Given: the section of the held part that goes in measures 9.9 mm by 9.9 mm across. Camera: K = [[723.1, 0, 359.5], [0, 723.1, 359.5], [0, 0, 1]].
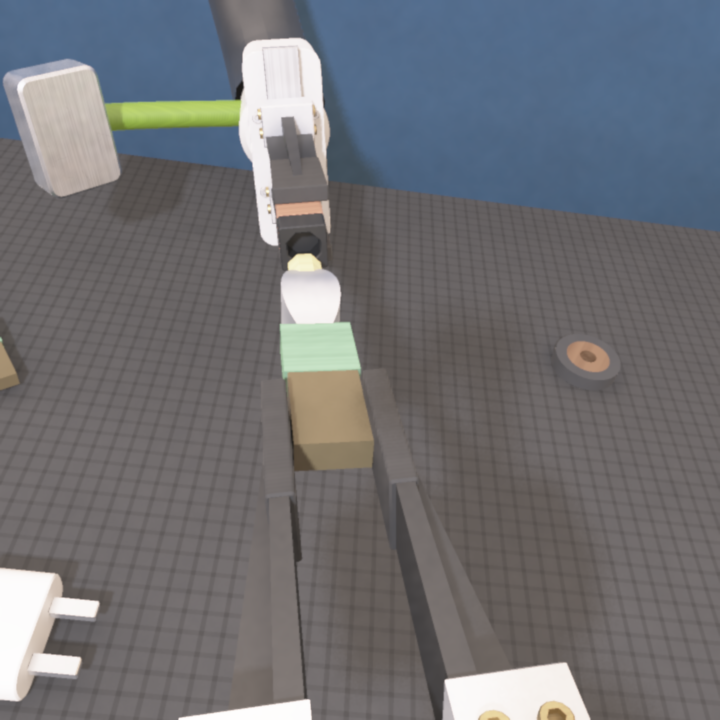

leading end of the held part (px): [304, 267]
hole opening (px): [303, 248]
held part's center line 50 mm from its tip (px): [318, 358]
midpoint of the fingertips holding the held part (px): [325, 406]
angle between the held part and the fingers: 2 deg
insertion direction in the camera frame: [-0.14, -0.56, 0.81]
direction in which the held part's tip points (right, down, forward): [-0.14, -0.56, 0.81]

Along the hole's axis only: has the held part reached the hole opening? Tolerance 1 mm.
no
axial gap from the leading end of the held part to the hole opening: 1.1 cm
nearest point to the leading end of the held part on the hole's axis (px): [306, 263]
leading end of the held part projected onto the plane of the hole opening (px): [301, 252]

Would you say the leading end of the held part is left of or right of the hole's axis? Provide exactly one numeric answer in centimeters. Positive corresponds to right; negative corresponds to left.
-0.1

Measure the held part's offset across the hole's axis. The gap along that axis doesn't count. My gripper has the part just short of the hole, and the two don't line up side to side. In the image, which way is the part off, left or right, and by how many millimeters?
Left, 1 mm

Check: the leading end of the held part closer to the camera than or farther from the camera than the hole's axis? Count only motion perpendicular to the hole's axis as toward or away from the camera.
farther

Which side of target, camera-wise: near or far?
Far.
